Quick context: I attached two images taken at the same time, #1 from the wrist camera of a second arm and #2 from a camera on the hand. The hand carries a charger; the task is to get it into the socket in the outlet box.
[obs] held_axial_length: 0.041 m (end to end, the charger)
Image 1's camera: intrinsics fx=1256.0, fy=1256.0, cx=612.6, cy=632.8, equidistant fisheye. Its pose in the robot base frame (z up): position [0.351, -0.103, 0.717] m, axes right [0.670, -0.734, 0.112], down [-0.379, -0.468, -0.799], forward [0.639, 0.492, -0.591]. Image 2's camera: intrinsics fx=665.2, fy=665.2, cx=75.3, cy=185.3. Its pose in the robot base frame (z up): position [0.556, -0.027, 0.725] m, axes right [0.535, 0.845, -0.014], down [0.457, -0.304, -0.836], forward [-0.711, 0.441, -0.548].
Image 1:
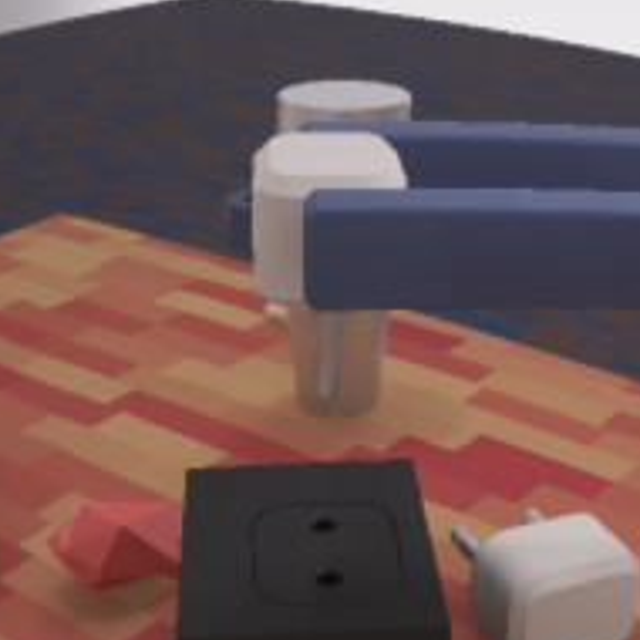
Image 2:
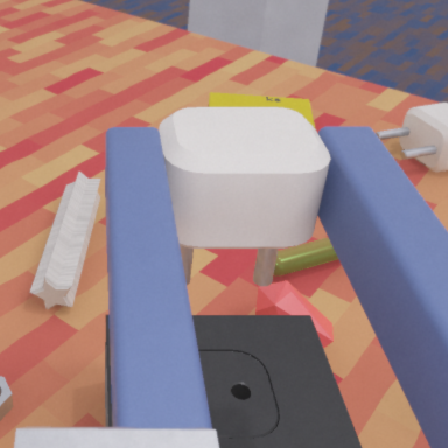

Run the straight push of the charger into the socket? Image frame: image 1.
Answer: Yes. It's lined up and straight, so slide it straight in.
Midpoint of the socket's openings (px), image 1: (325, 550)
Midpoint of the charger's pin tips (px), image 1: (324, 370)
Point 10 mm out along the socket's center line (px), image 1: (325, 506)
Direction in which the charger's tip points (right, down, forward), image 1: [-0.11, 0.80, 0.59]
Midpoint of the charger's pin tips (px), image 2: (221, 281)
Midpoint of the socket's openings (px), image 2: (205, 390)
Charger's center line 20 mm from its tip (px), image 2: (231, 212)
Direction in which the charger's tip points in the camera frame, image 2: [0.01, 0.84, 0.55]
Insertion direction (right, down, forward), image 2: [0.01, 0.84, 0.55]
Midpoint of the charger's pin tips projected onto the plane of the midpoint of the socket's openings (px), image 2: (206, 390)
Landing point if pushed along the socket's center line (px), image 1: (326, 549)
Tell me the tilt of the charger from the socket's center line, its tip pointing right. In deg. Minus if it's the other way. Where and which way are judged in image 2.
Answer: 0.0
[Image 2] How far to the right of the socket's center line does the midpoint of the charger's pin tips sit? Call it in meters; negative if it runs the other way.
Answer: 0.0002
